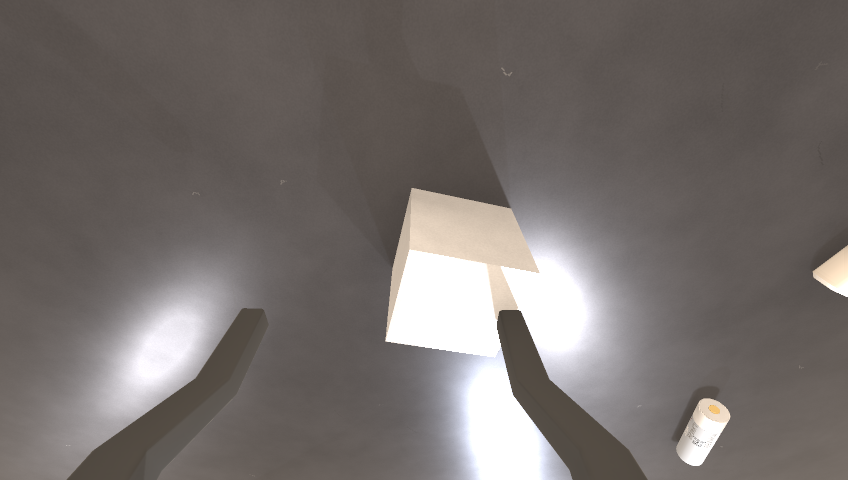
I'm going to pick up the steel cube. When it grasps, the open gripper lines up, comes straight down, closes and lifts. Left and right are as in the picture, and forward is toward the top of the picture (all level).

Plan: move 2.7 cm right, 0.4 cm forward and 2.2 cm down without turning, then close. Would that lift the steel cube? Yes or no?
Yes

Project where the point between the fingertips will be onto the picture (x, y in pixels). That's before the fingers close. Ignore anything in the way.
(449, 274)
